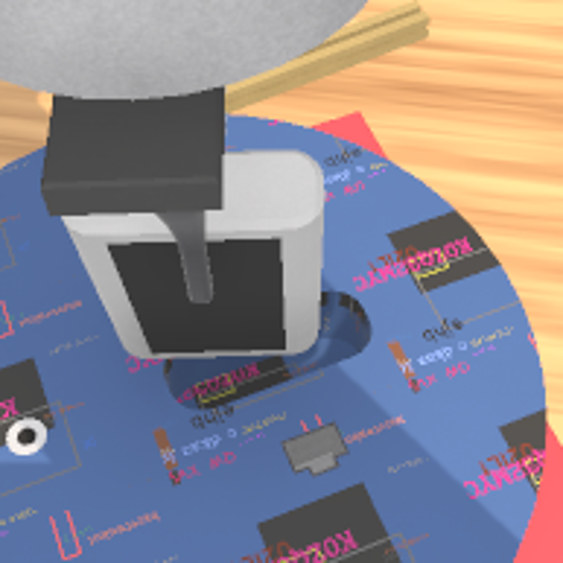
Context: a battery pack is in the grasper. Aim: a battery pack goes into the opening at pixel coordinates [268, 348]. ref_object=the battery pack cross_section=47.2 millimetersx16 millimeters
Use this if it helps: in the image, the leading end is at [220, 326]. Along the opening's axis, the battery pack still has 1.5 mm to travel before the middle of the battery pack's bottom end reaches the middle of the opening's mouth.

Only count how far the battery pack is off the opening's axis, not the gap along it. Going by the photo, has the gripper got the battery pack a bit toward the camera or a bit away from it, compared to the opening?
A bit away from the camera, 6.5 mm.
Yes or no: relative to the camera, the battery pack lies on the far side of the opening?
Yes
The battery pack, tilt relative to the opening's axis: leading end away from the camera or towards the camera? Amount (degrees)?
Away, 11 degrees
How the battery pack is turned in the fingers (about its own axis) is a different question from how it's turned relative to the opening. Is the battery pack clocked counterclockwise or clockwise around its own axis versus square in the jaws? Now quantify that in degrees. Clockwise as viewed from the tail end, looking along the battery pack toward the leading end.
0 degrees
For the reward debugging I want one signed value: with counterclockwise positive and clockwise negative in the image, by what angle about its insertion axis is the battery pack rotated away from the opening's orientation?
-21°
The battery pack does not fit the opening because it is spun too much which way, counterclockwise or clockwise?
clockwise
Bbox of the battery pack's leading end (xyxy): [127, 299, 312, 354]
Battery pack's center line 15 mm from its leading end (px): [215, 304]
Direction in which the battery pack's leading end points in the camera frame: [0.00, 0.39, 0.92]
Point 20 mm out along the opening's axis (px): [266, 303]
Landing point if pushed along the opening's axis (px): [220, 329]
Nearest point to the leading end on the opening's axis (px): [268, 345]
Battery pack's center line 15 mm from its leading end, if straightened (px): [215, 292]
